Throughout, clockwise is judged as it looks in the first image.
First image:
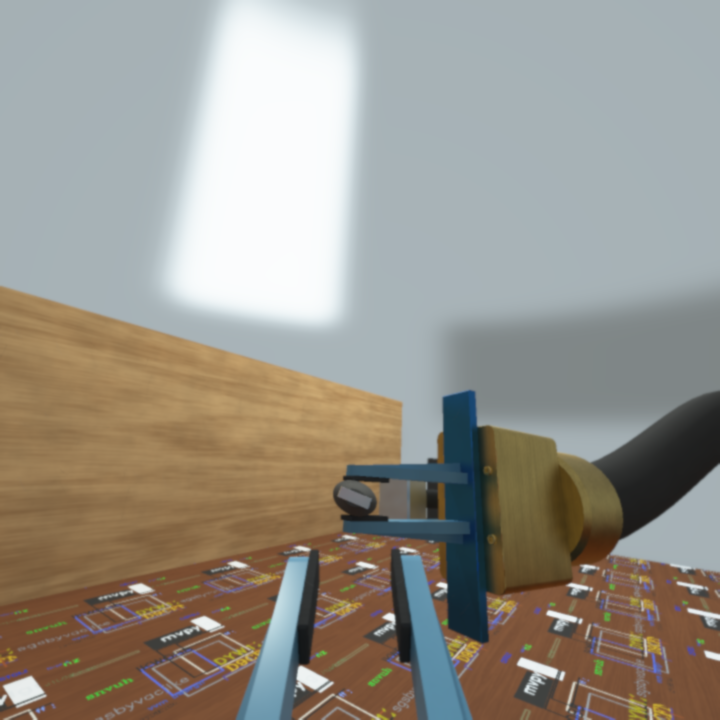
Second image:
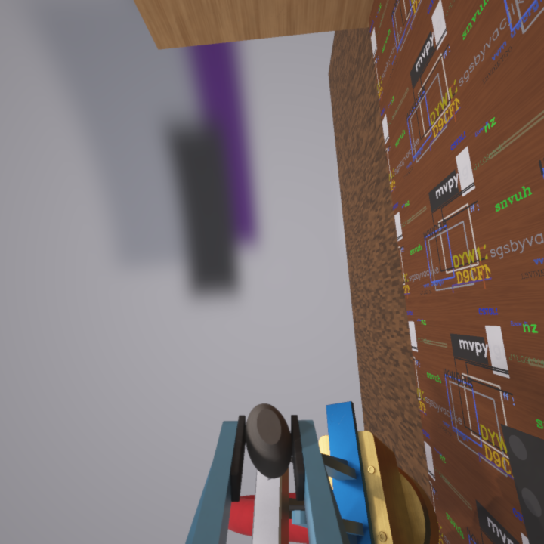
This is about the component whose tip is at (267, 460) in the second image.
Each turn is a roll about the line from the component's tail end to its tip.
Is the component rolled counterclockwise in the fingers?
No
